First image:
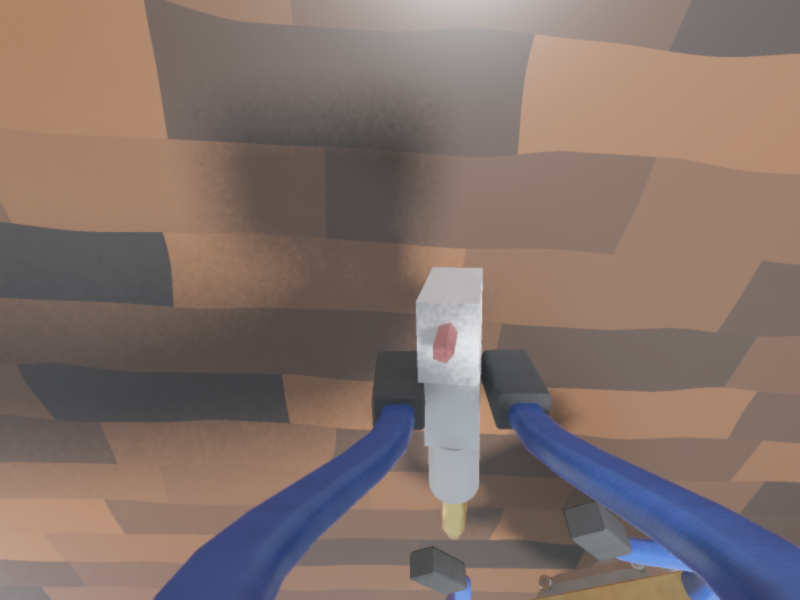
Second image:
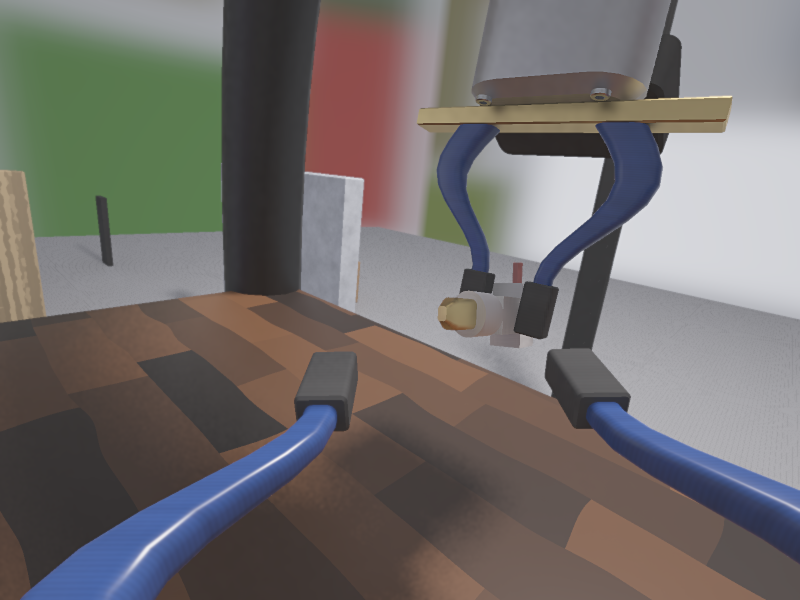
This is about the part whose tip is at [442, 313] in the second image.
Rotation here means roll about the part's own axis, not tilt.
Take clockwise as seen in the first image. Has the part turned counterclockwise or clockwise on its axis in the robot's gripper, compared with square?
Clockwise
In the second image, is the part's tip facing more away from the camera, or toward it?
Toward
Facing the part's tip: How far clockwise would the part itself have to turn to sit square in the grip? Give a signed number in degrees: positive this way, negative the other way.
11
